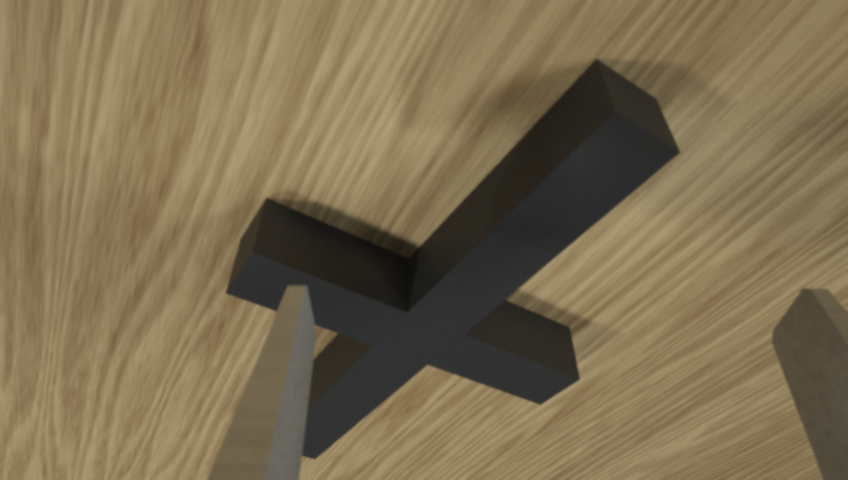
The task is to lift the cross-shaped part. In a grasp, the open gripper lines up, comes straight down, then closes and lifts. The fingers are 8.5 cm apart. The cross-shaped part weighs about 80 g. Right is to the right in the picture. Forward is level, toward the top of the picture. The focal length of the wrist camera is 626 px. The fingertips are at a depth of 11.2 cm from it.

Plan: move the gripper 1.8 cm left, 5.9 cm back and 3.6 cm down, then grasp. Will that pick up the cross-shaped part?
Yes.

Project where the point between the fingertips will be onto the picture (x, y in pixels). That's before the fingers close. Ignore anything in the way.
(440, 335)

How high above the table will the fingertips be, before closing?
1.5 cm
